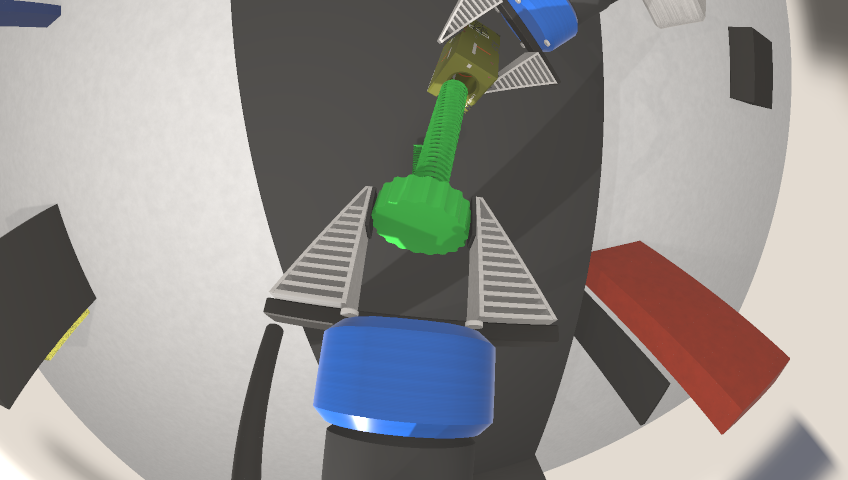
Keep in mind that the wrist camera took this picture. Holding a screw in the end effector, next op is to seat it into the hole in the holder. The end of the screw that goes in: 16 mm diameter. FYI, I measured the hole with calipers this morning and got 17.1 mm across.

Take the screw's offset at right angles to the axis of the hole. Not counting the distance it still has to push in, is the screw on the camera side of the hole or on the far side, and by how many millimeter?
On the camera side, 5 mm.

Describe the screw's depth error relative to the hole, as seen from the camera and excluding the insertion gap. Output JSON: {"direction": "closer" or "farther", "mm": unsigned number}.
{"direction": "closer", "mm": 5}

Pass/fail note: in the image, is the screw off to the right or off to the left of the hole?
Off to the left

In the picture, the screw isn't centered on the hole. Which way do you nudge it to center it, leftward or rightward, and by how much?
Rightward, 4 mm

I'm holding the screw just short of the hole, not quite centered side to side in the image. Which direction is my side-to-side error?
Leftward.
